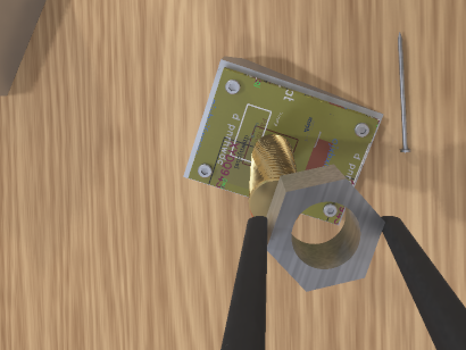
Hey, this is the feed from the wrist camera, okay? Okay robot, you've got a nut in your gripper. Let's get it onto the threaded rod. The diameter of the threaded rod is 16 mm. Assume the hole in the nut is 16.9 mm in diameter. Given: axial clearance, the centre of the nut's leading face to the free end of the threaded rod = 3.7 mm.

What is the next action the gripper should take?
Swing the nut's tail end 4° left and 4° away from the camera, pivoting on its leading end. Move the nut 10 mm left and 3 mm towards the camera. Then push it straight on.

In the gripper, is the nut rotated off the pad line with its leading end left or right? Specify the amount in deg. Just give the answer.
left, 5°

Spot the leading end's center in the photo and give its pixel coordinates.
x=315, y=214

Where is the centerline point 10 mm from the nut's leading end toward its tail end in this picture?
x=323, y=229

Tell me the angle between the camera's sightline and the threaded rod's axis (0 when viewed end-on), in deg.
26°

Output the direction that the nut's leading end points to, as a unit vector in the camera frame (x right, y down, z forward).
[-0.08, -0.10, 0.99]

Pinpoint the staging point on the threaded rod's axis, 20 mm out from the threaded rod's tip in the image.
x=278, y=242

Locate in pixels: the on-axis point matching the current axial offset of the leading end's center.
x=276, y=211

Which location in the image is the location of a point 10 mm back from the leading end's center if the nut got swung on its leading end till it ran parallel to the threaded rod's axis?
x=320, y=233

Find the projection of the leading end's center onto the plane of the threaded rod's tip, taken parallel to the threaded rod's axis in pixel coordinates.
x=314, y=208
